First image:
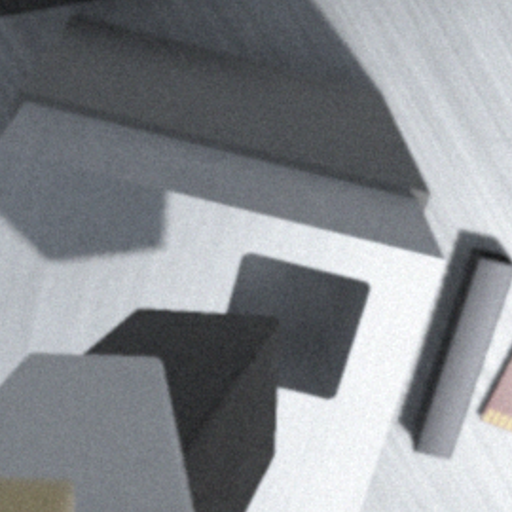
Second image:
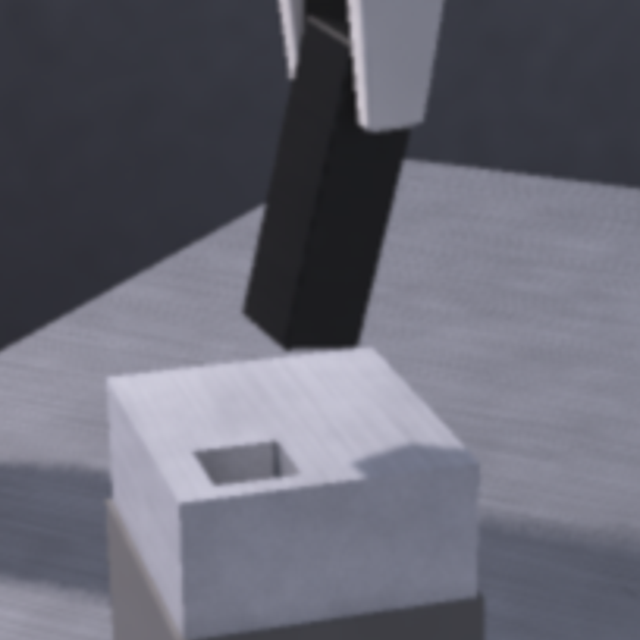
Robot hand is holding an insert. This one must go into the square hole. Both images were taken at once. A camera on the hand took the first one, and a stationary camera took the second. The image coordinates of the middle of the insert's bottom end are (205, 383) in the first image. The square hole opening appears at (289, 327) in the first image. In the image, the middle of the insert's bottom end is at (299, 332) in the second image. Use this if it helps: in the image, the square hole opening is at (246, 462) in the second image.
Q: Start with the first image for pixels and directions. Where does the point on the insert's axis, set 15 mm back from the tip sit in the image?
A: (183, 411)
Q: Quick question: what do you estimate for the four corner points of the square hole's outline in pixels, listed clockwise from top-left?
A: (243, 250), (373, 282), (334, 401), (209, 370)
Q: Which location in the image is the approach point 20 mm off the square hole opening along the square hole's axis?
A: (294, 373)
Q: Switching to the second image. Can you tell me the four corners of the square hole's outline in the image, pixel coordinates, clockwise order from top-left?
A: (191, 451), (277, 440), (302, 474), (213, 486)
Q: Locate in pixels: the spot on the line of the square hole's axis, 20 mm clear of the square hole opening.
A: (244, 385)
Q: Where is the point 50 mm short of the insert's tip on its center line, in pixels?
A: (345, 130)
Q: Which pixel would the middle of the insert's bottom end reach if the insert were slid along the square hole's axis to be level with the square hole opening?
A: (300, 455)
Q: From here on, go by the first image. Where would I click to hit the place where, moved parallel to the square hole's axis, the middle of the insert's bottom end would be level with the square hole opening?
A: (209, 308)
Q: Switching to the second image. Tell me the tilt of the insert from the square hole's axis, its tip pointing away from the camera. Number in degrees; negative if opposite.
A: 1.6
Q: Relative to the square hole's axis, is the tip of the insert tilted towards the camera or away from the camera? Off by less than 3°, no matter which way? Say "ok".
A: ok
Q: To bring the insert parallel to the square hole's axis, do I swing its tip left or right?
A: right
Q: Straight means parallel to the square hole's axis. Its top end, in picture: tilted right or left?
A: right
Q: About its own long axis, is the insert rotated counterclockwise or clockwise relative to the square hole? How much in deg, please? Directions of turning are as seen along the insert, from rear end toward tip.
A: counterclockwise, 14.0°
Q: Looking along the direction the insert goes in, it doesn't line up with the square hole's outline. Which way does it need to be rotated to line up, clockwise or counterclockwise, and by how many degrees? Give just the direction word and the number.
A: clockwise 14.0
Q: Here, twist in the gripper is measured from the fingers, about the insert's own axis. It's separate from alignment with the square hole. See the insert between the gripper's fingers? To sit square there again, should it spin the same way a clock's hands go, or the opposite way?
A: It should spin the same way as a clock's hands, by 1.9°.
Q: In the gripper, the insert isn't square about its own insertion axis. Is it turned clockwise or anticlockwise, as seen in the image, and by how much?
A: anticlockwise, 1.9°
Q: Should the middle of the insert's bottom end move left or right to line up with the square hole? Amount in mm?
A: left, 13.1 mm
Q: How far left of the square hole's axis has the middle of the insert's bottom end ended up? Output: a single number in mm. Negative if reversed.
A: -13.1
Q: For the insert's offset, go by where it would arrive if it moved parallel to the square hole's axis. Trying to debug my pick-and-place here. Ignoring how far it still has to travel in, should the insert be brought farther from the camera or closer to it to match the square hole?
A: Closer
